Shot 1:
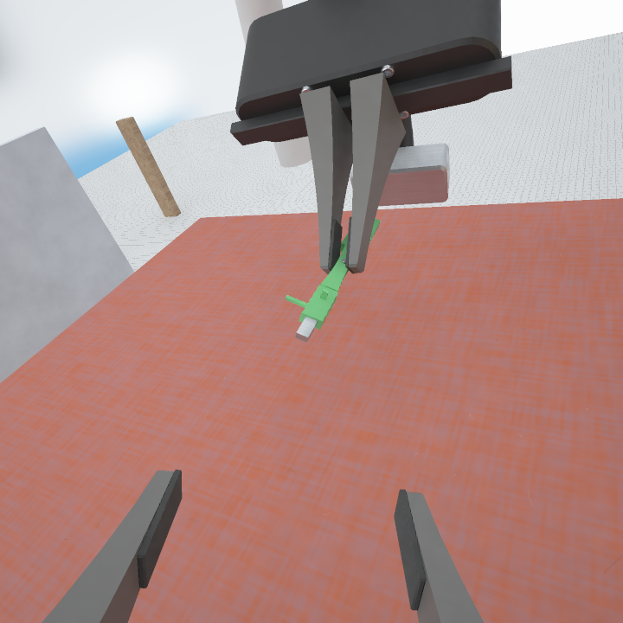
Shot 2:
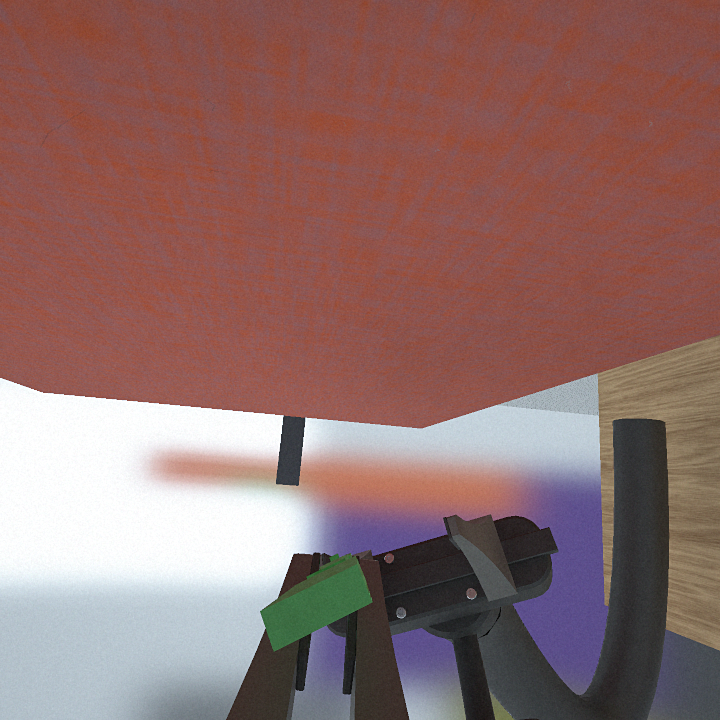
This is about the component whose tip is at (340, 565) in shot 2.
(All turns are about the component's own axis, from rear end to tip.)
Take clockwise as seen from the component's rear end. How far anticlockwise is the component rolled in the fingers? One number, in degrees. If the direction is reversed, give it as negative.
29.1
